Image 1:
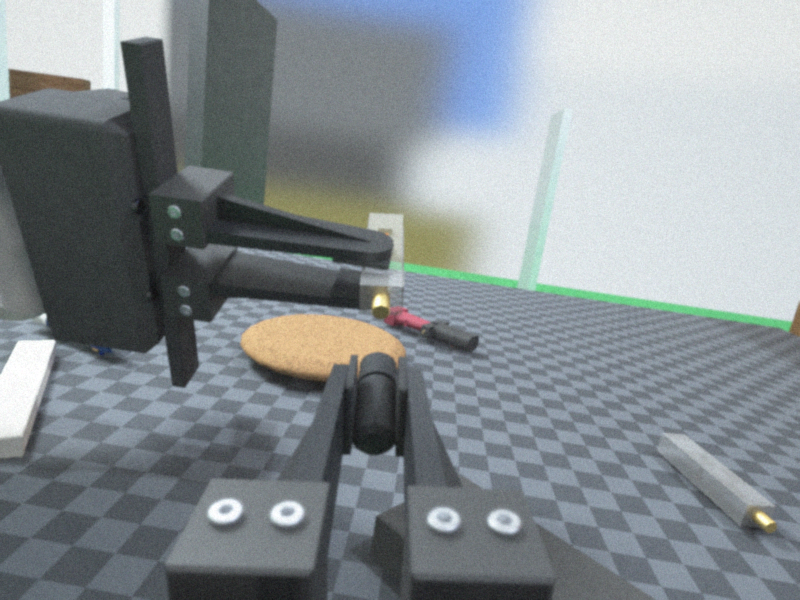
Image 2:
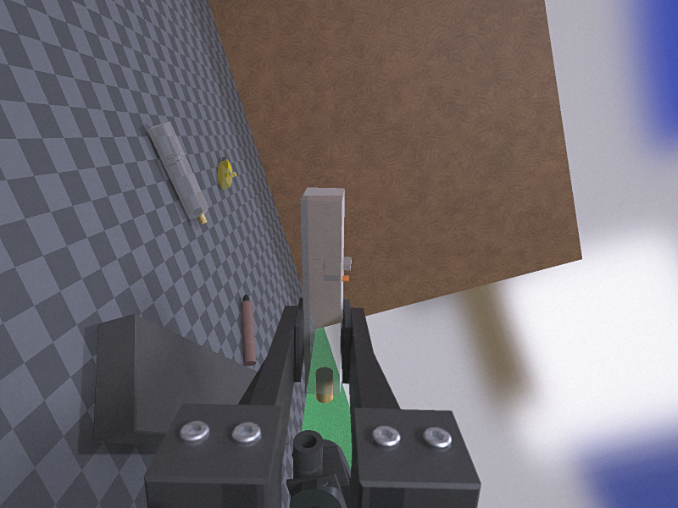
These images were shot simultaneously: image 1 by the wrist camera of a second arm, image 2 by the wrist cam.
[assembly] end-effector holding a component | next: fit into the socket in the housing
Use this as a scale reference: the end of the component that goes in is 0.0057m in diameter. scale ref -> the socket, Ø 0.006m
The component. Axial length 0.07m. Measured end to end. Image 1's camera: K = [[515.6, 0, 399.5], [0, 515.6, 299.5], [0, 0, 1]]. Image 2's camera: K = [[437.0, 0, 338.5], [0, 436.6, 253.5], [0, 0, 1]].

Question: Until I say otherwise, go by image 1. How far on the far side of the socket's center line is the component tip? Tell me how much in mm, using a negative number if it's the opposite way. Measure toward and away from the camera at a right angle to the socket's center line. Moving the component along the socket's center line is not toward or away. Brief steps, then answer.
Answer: Image 1: tip at [380, 312], socket at [378, 366]
Image 2: tip at [324, 397], socket at [308, 441]
Let g be the gap along the axis, d the offset away from image 1's camera, and s the offset to the right in image 1
s ≈ -0.2 mm
In image 1 it looks 16.8 mm out along the axis: 0.64 g - 0.77 d = 16.8
In image 2 it looks 5.2 mm across the axis (right is positive): -1.0 d + 0.1 s = 5.2
Solving: g = 20.0 mm, d = -5.2 mm
Answer: -5.2
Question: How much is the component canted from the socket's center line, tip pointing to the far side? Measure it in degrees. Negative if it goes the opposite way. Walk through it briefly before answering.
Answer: Tip at [380, 312]
50 mm back along its center line: [384, 245]
If it were straight, that would be at [384, 241]
The difference has a component of 3.5 px to the far side
At about 2.28 px/mm, that's 3.5 / 2.28 = 1.5 mm
Its back end leans asin(1.5 / 50) = 2° that way, so its tip points to the near side
Answer: -2
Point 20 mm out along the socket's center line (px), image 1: [380, 325]
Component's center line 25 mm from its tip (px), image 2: [324, 333]
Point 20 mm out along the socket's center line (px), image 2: [309, 395]
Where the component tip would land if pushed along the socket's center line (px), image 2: [323, 442]
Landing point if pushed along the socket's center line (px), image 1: [378, 351]
